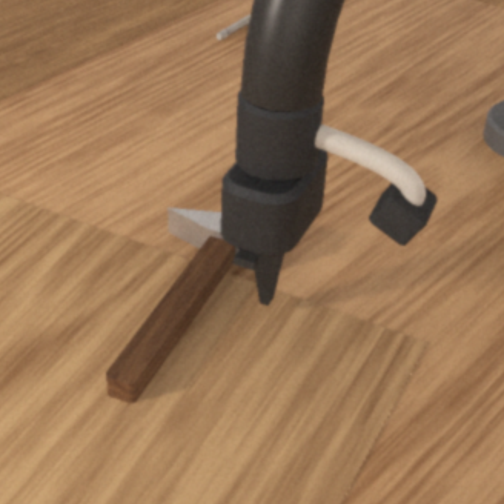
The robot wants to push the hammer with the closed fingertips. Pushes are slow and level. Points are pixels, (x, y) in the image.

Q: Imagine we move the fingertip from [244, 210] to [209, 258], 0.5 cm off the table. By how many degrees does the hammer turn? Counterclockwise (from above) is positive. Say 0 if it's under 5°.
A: 23
